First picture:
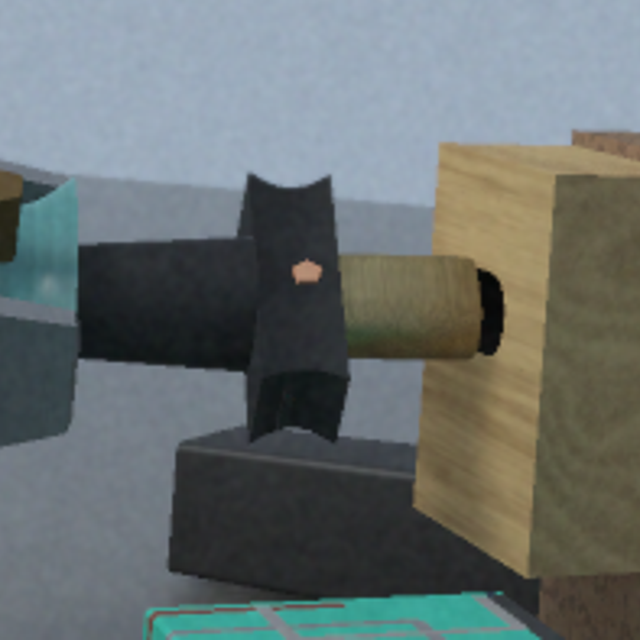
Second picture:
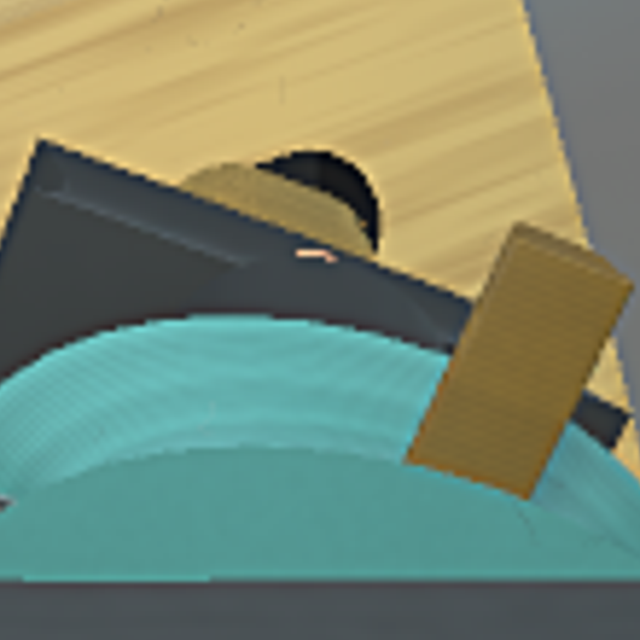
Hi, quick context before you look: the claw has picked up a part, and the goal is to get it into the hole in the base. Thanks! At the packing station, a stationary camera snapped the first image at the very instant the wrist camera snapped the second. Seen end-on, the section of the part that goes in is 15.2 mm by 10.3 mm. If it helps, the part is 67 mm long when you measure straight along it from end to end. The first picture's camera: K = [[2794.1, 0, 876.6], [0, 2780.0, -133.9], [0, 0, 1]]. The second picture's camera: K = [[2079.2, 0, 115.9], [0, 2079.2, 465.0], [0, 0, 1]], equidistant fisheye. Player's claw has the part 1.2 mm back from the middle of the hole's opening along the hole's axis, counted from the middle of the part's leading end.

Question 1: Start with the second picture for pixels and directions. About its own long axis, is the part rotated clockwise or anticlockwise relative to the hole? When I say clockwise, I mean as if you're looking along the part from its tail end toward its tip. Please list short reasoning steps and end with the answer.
Across its tip, its midline runs from [168, 208] to [356, 278]
Matched to the hole, that would run from [166, 274] to [360, 213]
So it's rolled about 39° clockwise
So: Clockwise
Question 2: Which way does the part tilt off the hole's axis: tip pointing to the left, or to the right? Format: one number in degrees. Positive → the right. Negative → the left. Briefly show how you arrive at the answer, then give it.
Tip at [263, 243]
50 mm back along its center line: [331, 559]
If it were straight, that would be at [487, 503]
The difference has a component of 149.4 px to the left
At about 19.91 px/mm, that's 149.4 / 19.91 = 7.5 mm
Its tail end leans asin(7.5 / 50) = 9° that way, so its tip points to the right
So: 9
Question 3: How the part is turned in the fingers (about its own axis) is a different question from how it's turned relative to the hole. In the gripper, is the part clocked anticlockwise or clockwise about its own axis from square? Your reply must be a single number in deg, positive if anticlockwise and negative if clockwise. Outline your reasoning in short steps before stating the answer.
Across its tip, its midline runs from [168, 208] to [356, 278]
Square in the fingers, that would run from [161, 243] to [364, 244]
So it's rolled about 21° clockwise
So: -21
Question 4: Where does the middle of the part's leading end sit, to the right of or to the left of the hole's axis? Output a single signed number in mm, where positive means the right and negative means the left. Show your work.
Tip at [263, 243], hole at [272, 239]
Gap along the axis ≈ 1.2 mm
Pushed straight in, it lands at [259, 239]
Its miss has a component of 12.7 px to the left
Scale that way ≈ 13.76 px/mm
Offset = 12.7 / 13.76 = 0.9 mm
So: -0.9
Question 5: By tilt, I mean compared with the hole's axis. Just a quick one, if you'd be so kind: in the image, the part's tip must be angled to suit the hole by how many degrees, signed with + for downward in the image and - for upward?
+3°
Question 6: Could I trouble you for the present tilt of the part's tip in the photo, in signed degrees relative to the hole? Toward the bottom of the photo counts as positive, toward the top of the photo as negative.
-3°
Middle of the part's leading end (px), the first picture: [472, 308]
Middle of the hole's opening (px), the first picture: [482, 311]
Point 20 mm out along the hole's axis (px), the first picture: [340, 312]
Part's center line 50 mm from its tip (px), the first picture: [92, 301]
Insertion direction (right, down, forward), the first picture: [0.88, 0.07, 0.48]
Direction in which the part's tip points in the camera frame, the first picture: [0.94, 0.07, 0.33]
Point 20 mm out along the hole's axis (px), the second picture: [343, 319]
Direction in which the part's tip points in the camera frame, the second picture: [0.00, -0.40, 0.92]
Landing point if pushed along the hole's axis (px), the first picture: [480, 308]
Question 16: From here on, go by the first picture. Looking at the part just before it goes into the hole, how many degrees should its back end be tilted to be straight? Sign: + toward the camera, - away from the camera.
+9°
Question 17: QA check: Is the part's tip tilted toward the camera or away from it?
The tip is tilted 9° toward the camera.
